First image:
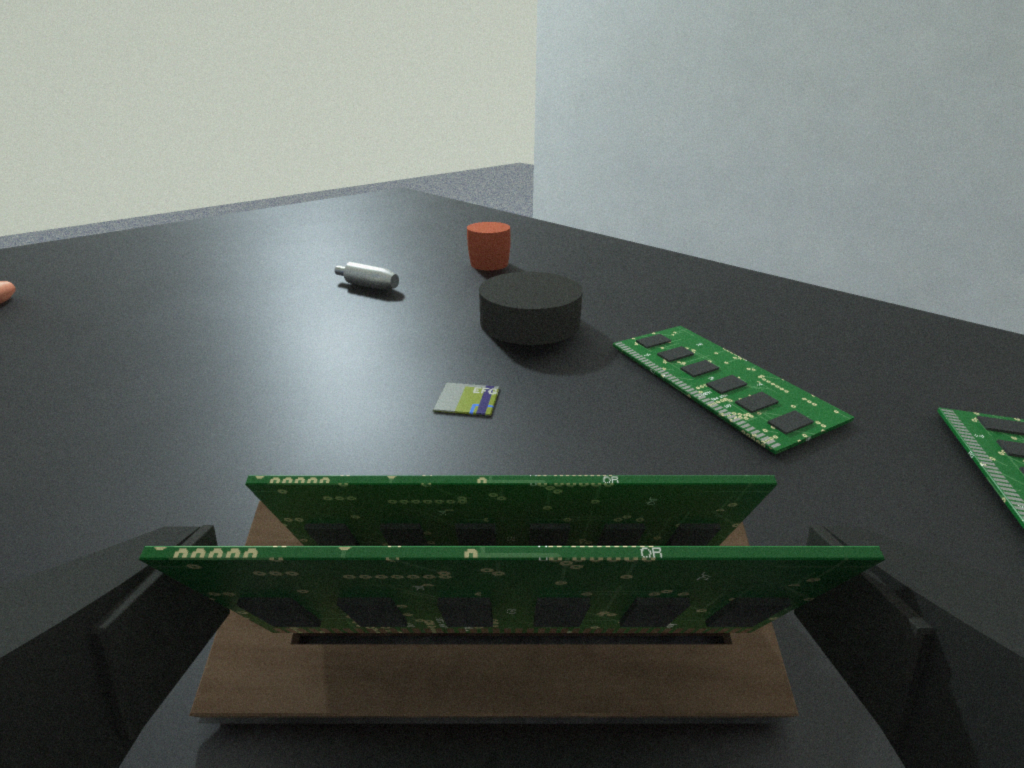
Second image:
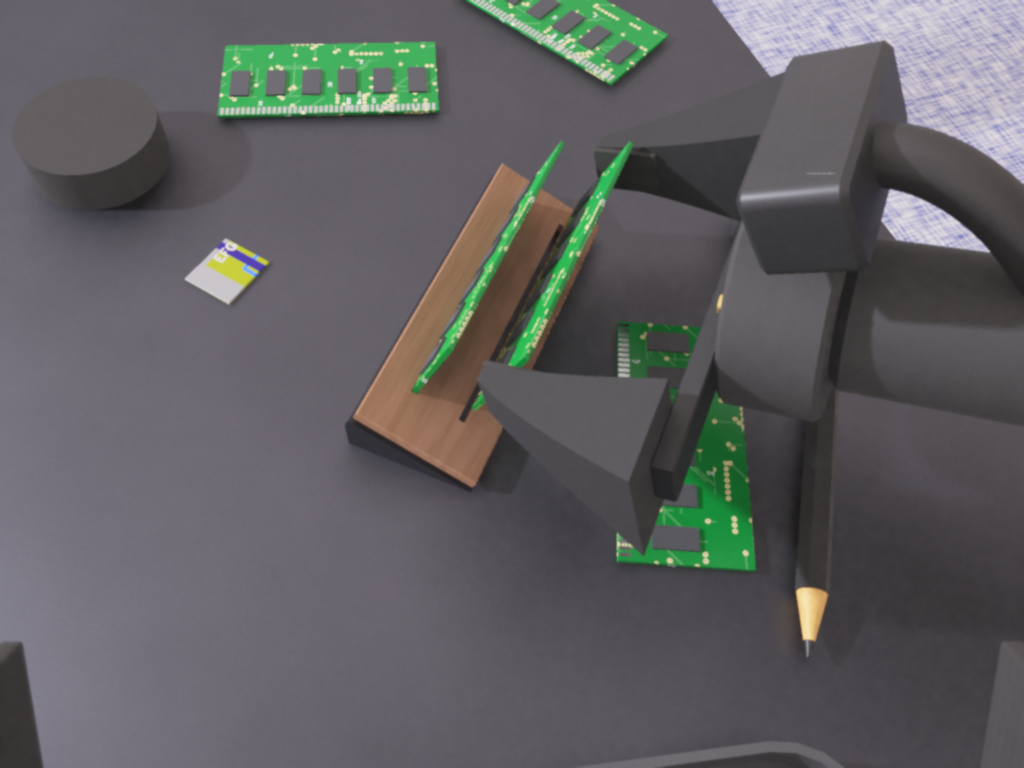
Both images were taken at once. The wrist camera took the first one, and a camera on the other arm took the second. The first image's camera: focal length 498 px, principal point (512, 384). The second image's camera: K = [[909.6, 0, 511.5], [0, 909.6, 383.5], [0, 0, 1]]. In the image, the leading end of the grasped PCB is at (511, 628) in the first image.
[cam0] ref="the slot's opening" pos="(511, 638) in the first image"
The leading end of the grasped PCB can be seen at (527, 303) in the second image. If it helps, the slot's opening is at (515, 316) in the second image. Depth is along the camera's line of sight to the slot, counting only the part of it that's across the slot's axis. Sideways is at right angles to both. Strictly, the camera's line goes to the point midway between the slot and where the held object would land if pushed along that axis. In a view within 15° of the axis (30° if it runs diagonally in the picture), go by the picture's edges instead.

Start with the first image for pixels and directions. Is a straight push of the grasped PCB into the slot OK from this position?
Yes. It's lined up and straight, so push it straight in.
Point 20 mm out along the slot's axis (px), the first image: (511, 613)
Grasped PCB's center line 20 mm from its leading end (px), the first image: (511, 599)
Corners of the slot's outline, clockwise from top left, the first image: (300, 631), (722, 631), (725, 644), (297, 644)
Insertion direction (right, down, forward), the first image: [0.00, 0.60, 0.80]
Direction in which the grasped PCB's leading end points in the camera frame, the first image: [0.00, 0.61, 0.80]
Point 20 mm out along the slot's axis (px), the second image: (539, 289)
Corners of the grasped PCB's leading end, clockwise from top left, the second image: (570, 214), (574, 216), (478, 405), (474, 403)
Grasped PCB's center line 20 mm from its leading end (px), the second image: (553, 275)
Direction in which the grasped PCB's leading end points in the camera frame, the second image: [-0.37, 0.35, 0.86]
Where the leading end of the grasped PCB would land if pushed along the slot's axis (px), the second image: (515, 316)
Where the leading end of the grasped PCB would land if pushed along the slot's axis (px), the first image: (511, 639)
